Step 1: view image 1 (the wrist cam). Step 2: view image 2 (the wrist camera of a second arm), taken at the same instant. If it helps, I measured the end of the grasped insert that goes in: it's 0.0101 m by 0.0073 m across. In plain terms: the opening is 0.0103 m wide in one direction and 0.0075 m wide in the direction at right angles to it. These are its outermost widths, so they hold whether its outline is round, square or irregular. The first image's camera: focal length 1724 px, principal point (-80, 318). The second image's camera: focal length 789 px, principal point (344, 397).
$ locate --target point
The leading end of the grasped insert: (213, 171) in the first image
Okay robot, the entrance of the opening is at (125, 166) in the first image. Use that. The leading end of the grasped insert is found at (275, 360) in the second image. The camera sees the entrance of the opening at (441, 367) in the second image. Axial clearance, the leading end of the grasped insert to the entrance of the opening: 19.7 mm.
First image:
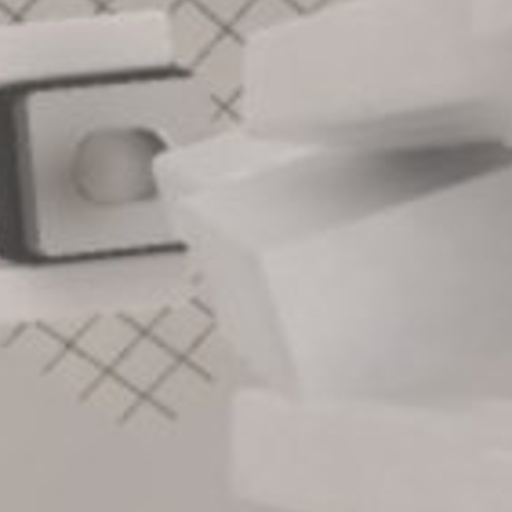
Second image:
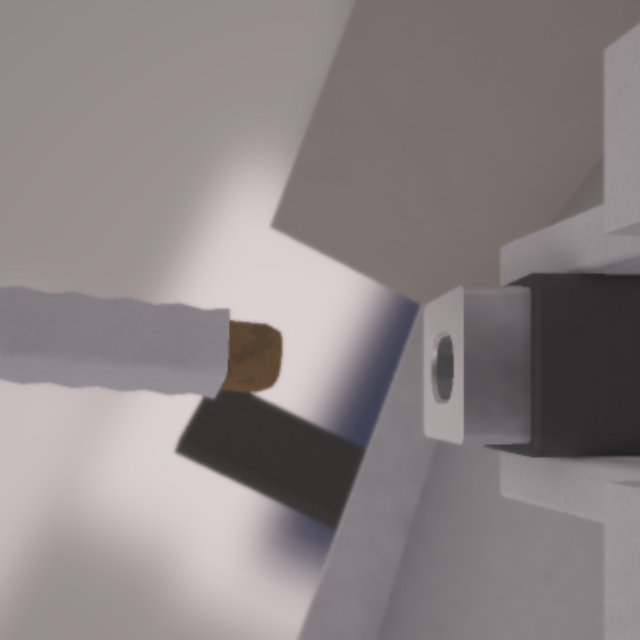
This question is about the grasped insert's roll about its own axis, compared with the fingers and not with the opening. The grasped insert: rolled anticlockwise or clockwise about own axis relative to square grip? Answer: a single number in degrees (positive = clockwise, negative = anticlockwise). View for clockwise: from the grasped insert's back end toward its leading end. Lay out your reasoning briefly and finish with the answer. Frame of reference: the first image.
Across its leading end, its midline runs from (171, 186) to (255, 156)
Square in the fingers, that would run from (169, 170) to (257, 173)
So it's rolled about 22° anticlockwise
Answer: -22
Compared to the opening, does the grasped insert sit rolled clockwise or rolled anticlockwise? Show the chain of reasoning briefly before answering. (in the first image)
Across its leading end, its midline runs from (171, 186) to (255, 156)
Matched to the opening, that would run from (169, 175) to (257, 167)
So it's rolled about 14° anticlockwise
Answer: Anticlockwise
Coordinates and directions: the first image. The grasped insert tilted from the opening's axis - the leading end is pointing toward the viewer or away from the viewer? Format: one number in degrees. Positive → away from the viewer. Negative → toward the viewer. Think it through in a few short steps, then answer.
Leading end at (213, 171)
50 mm back along its center line: (334, 238)
If it were straight, that would be at (452, 169)
The difference has a component of 112.2 px toward the viewer
At about 14.19 px/mm, that's 112.2 / 14.19 = 7.9 mm
Its back end leans asin(7.9 / 50) = 9° that way, so its leading end points away from the viewer
Answer: +9
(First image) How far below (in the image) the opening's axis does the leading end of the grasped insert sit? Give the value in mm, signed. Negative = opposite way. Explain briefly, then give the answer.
Leading end at (213, 171), opening at (125, 166)
Gap along the axis ≈ 19.7 mm
Pushed straight in, it lands at (154, 172)
Its miss has a component of 6.8 px toward the bottom of the picture
Scale that way ≈ 9.49 px/mm
Offset = 6.8 / 9.49 = 0.7 mm
Answer: +0.7
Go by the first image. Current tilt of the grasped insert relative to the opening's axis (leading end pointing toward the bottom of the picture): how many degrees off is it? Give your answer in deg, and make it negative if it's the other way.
-5
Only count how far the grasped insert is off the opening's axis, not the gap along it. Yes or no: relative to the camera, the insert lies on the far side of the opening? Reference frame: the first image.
Yes
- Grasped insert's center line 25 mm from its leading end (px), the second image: (54, 340)
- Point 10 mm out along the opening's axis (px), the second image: (358, 367)
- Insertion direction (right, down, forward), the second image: [0.99, 0.00, 0.11]
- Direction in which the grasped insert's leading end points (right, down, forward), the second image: [0.96, 0.08, 0.27]
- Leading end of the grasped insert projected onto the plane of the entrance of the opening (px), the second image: (436, 360)
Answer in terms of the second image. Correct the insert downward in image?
Yes
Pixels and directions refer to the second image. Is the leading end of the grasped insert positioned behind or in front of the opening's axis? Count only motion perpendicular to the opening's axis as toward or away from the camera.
Behind
